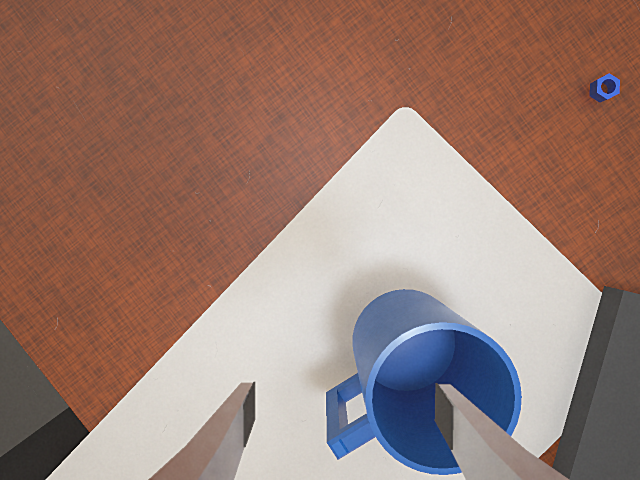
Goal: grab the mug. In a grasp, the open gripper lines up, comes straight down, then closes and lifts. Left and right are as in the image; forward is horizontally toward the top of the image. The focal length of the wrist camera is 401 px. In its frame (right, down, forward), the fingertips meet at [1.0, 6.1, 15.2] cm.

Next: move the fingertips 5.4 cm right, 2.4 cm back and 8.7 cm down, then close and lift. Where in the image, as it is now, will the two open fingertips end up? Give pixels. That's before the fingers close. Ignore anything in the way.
[371, 374] and [486, 375]

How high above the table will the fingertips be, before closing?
6.9 cm

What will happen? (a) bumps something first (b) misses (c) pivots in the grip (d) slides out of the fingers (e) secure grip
a

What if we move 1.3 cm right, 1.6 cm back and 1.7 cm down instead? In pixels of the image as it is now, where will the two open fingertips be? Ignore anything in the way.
[292, 419] and [453, 421]

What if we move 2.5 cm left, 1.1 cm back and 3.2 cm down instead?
[214, 392] and [361, 393]

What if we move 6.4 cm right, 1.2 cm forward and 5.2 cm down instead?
[399, 332] and [535, 333]

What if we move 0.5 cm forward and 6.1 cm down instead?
[275, 339] and [403, 340]
